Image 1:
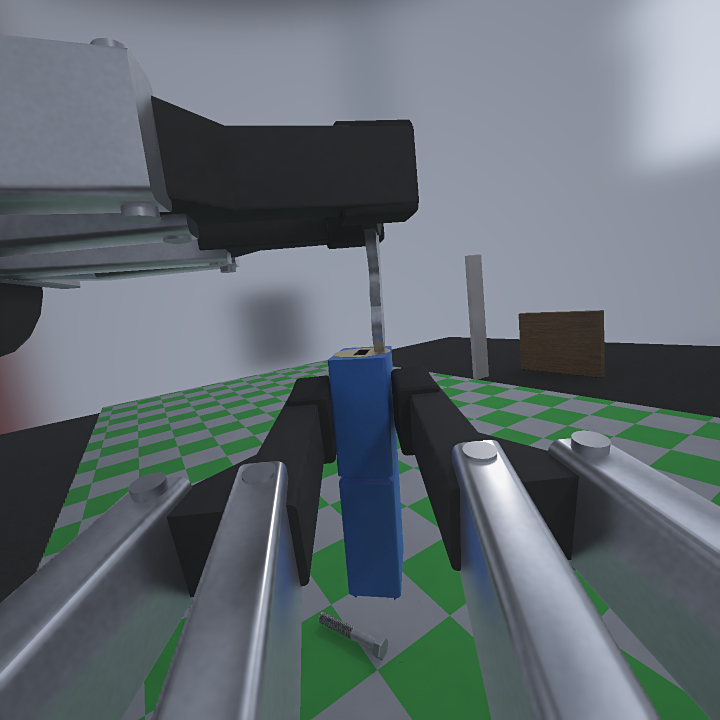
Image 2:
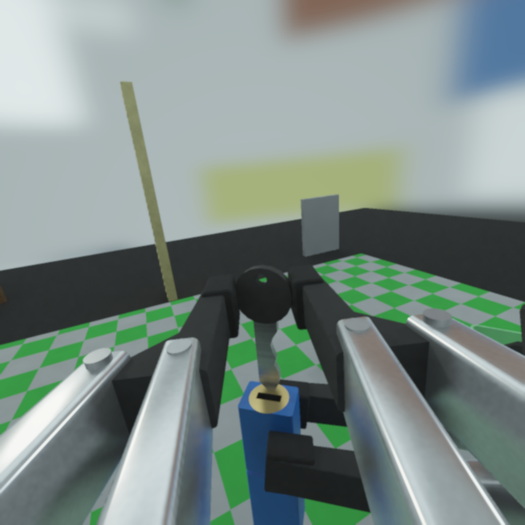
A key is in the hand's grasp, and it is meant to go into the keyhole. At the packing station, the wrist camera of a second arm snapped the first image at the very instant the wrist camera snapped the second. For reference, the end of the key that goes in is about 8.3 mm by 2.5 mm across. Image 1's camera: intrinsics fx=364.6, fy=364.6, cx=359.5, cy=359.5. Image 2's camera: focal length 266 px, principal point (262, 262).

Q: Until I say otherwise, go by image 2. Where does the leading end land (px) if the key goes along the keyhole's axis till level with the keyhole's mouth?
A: (271, 388)
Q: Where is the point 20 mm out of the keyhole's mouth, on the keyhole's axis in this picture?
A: (264, 348)
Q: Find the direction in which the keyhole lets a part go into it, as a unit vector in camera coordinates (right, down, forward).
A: [0.08, 0.96, 0.27]
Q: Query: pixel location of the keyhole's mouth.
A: (268, 397)
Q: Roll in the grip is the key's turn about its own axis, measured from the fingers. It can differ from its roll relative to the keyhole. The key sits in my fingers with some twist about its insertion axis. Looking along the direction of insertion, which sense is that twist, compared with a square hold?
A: Clockwise
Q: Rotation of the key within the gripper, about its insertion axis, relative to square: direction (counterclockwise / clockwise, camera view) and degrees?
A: clockwise, 18.2°
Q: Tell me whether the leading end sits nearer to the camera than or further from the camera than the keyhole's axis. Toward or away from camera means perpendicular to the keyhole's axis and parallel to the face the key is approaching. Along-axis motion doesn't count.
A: further
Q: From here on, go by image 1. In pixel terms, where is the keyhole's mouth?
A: (362, 352)
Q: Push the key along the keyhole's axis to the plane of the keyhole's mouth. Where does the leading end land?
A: (379, 351)
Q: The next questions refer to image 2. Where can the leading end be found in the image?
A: (271, 387)
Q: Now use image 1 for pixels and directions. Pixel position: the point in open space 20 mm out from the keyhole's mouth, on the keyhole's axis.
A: (355, 270)
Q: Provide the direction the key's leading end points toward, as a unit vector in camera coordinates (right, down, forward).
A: [0.07, 0.98, 0.17]
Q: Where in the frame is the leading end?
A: (379, 350)
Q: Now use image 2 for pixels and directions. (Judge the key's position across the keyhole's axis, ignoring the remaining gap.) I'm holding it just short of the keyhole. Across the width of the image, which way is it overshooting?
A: To the right.
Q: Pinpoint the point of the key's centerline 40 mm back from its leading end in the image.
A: (262, 287)
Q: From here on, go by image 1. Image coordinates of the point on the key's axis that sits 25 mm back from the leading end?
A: (372, 246)
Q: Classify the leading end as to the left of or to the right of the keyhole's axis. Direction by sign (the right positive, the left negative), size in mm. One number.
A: 4.4
